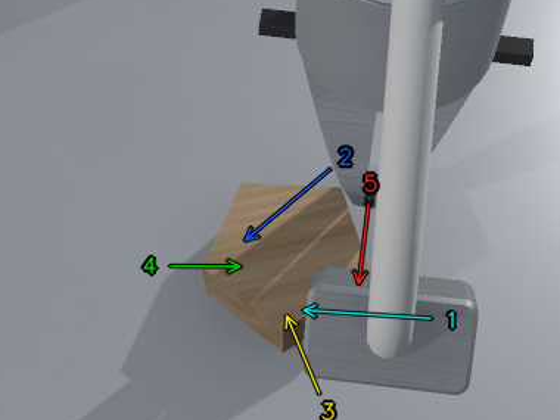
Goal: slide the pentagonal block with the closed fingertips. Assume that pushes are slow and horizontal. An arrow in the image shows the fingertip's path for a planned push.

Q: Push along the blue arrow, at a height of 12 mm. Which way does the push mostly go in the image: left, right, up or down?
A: left

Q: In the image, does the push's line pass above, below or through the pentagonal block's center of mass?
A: Above it

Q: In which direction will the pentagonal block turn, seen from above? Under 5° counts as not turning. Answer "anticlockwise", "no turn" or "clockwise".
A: anticlockwise
